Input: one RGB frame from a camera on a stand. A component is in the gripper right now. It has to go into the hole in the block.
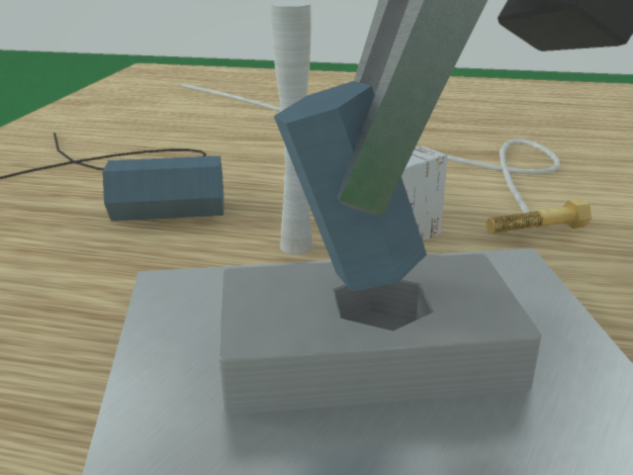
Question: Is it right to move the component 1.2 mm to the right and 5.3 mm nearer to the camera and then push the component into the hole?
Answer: No. Swing the component's tail end 20 degrees to the right, pivoting on its lower end. Turn it 12 degrees clockwise, as seen from its tail end. Then make that move, and slide it straight in.
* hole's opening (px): (381, 300)
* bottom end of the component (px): (380, 264)
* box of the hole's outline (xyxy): [335, 275, 430, 328]
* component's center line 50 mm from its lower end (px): (340, 153)
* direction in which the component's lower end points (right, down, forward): [0.34, 0.85, 0.39]
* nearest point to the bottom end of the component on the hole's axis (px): (383, 271)
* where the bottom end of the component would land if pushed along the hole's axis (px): (379, 293)
